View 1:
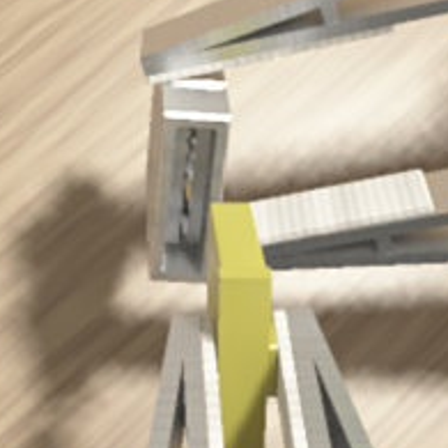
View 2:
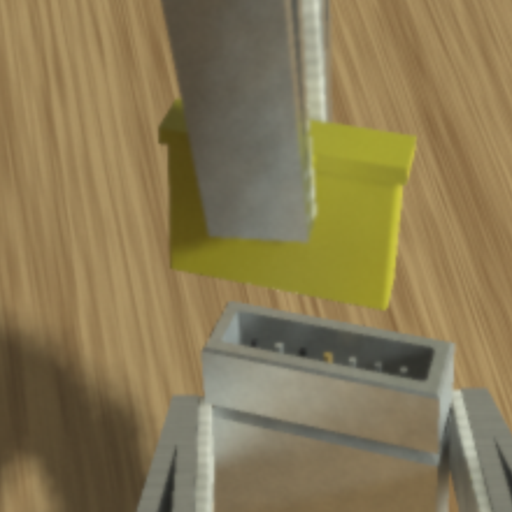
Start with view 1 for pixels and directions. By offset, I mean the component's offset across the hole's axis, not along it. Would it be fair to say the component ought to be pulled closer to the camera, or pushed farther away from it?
pulled
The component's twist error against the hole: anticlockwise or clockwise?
The twist error is anticlockwise.
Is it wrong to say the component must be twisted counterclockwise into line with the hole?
Yes
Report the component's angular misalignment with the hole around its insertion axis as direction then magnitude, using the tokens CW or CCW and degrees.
CCW 3.8
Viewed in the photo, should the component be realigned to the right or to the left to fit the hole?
Left
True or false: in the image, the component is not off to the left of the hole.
True
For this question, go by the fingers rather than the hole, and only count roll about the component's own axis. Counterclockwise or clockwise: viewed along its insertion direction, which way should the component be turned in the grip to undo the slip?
It should be turned counterclockwise in the grip.
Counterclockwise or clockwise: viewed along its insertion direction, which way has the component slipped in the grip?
It has slipped clockwise in the grip.
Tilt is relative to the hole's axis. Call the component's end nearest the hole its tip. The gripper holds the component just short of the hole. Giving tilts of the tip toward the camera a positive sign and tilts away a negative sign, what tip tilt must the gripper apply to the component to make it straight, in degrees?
+4.0°
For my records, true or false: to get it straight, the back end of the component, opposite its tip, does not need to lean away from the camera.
False
